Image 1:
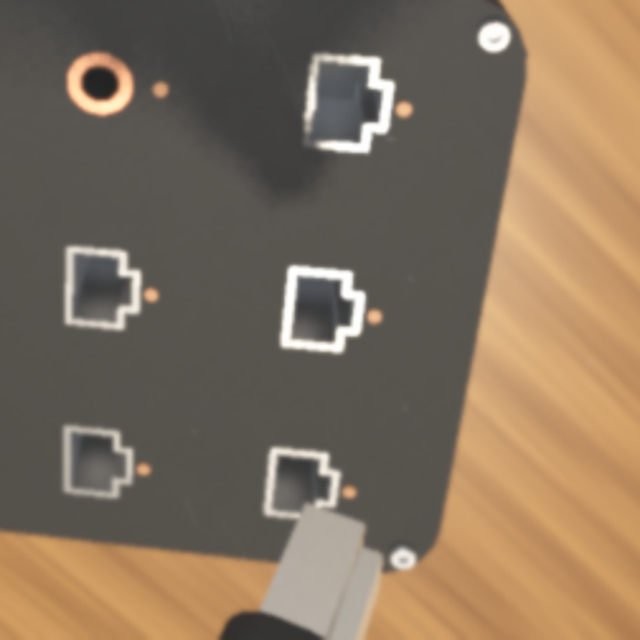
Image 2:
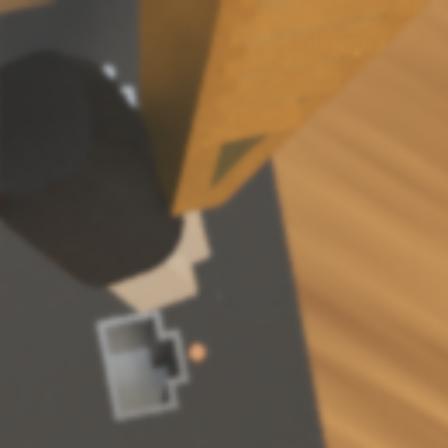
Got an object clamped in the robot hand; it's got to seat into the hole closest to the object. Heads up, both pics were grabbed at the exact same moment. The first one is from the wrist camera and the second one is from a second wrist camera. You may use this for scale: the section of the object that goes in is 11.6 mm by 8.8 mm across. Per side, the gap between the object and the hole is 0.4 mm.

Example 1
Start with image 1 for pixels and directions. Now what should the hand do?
Tilt the object's tail end 20° right and 2° away from the camera, pivoting on its tip. Twist it 2° clockwise, as seen from its tail end. Then slide it straight in.
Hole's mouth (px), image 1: (316, 309)
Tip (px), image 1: (332, 551)
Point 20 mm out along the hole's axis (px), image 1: (322, 403)
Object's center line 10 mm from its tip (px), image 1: (304, 626)
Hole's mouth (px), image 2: (137, 365)
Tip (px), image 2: (157, 252)
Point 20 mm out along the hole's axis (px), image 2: (145, 320)
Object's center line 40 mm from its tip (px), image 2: (29, 123)
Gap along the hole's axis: 43 mm
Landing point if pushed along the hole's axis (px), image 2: (137, 364)
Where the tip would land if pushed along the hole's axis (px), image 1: (316, 308)

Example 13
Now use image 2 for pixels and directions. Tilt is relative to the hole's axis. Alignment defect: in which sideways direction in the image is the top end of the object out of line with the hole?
Left
